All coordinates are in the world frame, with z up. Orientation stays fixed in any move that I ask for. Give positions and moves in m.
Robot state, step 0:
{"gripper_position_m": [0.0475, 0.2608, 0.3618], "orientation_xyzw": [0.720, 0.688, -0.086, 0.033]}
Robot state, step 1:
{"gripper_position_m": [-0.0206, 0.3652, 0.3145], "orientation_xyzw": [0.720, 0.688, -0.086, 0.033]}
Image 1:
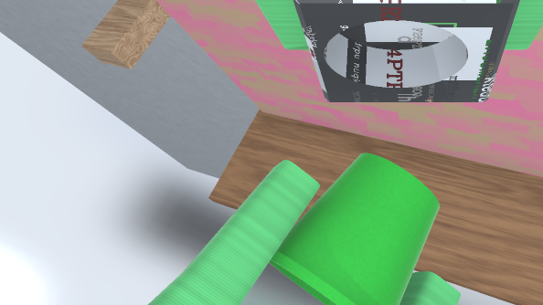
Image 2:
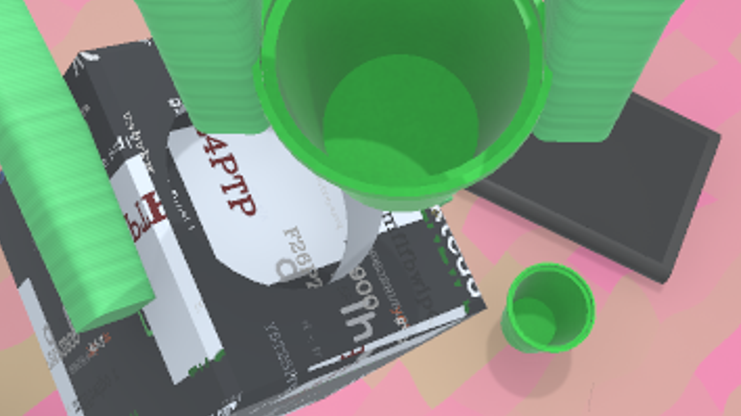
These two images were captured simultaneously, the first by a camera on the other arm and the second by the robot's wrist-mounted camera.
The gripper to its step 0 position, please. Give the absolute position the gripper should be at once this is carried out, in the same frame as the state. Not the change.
[0.0475, 0.2608, 0.3618]

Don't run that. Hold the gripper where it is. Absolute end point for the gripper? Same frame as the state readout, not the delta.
[-0.0206, 0.3652, 0.3145]
